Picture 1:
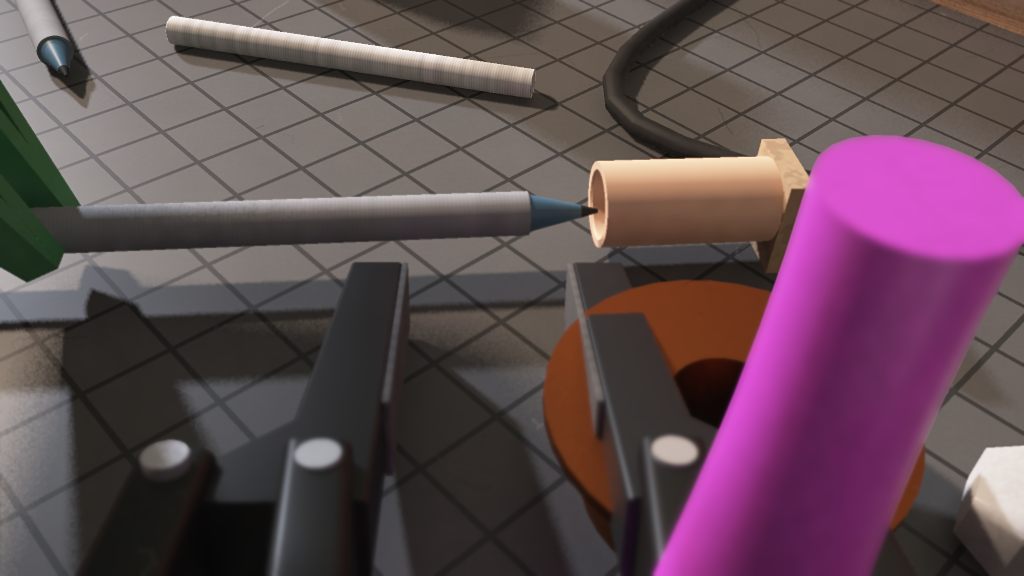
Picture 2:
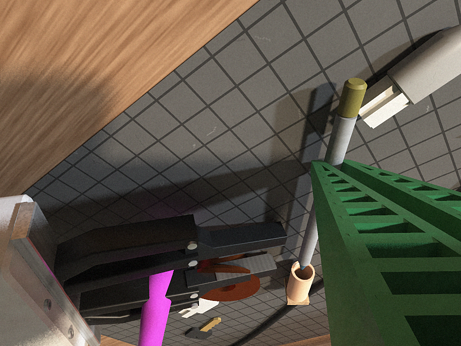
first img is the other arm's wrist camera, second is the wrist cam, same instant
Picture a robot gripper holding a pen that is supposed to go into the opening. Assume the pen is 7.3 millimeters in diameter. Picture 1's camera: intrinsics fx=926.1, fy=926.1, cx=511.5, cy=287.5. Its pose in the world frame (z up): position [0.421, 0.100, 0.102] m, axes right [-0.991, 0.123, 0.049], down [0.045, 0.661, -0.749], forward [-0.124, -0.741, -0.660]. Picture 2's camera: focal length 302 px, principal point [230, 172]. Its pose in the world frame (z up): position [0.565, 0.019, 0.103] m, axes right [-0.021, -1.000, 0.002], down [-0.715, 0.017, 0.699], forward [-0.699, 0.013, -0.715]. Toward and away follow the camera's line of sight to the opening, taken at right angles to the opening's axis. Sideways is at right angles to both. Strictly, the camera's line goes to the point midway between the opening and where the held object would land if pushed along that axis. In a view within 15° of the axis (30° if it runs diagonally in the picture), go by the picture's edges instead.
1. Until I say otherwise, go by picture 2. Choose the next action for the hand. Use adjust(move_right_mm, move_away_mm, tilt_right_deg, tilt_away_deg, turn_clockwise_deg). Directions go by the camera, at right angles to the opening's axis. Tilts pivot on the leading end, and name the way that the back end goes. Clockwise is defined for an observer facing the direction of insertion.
adjust(1.3, 0.2, 0, 0, 0)
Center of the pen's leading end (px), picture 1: [597, 210]
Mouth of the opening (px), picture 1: [597, 204]
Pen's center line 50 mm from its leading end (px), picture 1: [293, 221]
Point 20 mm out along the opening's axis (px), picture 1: [479, 208]
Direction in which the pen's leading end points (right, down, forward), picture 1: [0.99, -0.05, 0.12]
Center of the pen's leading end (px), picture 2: [301, 270]
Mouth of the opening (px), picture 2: [303, 270]
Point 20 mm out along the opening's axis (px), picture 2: [308, 254]
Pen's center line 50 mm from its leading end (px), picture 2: [315, 222]
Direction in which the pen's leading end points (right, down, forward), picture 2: [0.02, 0.72, 0.70]
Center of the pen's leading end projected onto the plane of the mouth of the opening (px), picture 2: [301, 270]
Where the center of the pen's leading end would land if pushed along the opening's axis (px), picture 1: [598, 210]
